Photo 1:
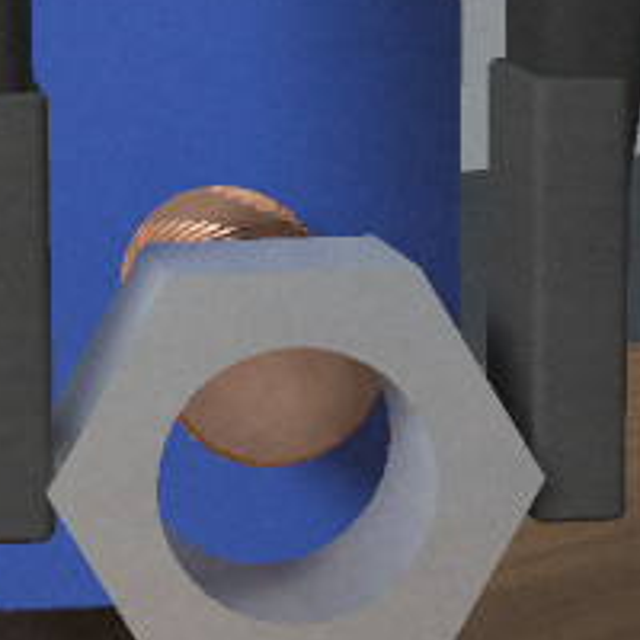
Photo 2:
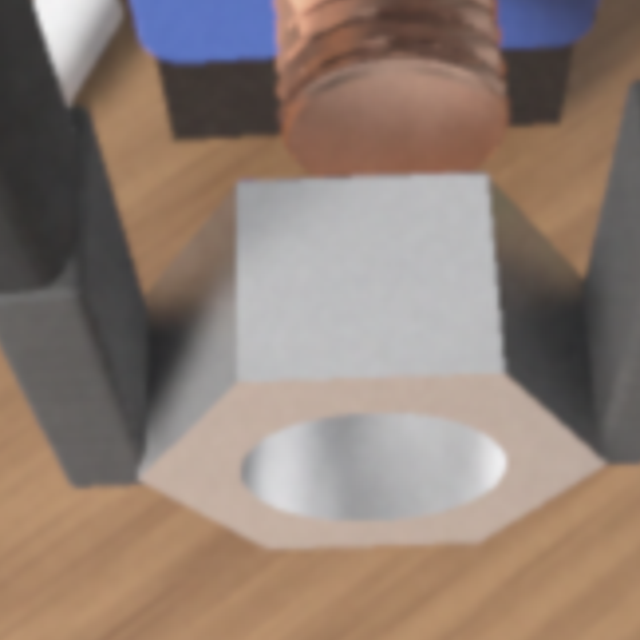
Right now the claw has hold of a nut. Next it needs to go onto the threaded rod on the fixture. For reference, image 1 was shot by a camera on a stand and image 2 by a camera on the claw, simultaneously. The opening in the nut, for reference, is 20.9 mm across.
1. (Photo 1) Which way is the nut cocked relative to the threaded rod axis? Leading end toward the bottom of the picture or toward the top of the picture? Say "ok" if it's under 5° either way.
ok
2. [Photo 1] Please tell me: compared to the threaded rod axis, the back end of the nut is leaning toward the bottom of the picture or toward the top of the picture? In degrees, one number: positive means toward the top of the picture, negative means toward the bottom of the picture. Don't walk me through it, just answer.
+2
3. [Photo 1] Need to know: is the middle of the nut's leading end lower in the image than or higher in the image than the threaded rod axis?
lower
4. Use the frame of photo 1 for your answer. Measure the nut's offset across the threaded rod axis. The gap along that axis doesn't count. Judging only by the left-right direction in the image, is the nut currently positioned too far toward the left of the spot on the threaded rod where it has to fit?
Yes
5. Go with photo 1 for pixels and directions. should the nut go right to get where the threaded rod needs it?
yes
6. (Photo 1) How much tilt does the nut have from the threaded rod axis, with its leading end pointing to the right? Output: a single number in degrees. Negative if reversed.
+1
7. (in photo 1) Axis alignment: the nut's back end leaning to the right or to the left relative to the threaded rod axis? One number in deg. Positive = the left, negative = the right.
+1
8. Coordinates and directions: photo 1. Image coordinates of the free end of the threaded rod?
[274, 358]
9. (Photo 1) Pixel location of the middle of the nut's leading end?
[261, 436]
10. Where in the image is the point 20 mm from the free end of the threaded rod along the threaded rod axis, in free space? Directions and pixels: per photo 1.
[319, 417]
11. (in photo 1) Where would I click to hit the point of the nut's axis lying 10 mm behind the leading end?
[282, 465]
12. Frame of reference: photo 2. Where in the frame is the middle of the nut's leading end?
[365, 283]
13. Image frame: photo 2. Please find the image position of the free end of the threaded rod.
[395, 136]
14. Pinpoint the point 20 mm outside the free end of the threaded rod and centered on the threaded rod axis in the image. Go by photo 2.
[409, 347]
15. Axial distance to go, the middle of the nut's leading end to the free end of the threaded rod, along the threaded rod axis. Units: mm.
12.2 mm
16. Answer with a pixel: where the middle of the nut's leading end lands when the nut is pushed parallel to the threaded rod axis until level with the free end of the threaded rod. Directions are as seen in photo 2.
[358, 159]
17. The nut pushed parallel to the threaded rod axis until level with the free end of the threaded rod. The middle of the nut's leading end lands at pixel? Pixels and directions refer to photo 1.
[237, 399]
